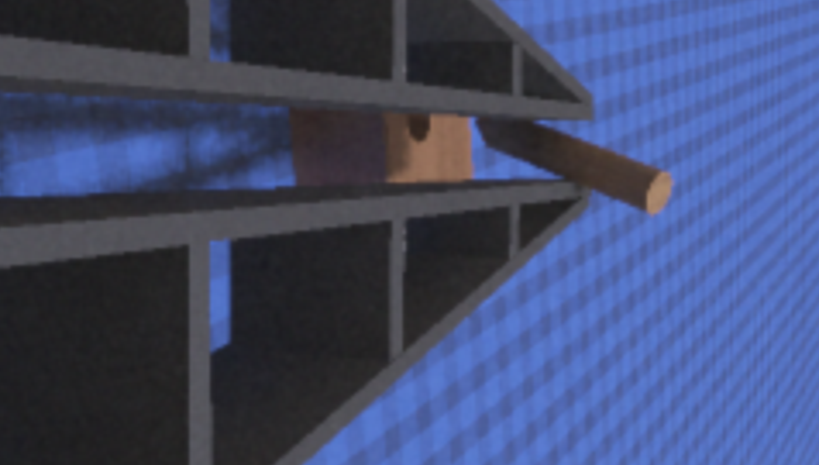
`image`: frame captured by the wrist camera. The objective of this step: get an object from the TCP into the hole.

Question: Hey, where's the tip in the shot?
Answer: (477, 121)
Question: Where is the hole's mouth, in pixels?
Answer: (419, 120)
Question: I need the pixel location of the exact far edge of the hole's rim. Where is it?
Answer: (430, 120)
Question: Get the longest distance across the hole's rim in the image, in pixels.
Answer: 44 px
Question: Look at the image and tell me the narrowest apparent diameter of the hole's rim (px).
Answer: 23 px
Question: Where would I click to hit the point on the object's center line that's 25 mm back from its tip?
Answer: (635, 183)
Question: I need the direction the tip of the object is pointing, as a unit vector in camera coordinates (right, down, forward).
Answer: [-0.79, -0.34, 0.51]
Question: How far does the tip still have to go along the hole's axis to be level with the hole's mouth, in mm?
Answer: 10.7 mm
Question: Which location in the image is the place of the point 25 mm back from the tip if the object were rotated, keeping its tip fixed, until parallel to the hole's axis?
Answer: (661, 123)
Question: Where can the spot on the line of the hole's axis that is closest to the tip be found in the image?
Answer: (490, 121)
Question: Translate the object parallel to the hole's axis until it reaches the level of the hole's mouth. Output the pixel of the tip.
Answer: (406, 120)
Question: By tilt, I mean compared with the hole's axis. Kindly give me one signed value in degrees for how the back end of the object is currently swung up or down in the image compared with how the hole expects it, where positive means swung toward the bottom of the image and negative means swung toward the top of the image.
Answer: +16°
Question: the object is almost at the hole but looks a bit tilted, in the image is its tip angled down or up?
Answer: its tip is angled up.
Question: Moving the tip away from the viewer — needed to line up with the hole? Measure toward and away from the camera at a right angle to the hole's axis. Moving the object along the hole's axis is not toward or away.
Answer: Yes
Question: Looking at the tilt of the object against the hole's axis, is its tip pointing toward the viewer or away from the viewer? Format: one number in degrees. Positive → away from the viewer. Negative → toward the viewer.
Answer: 11
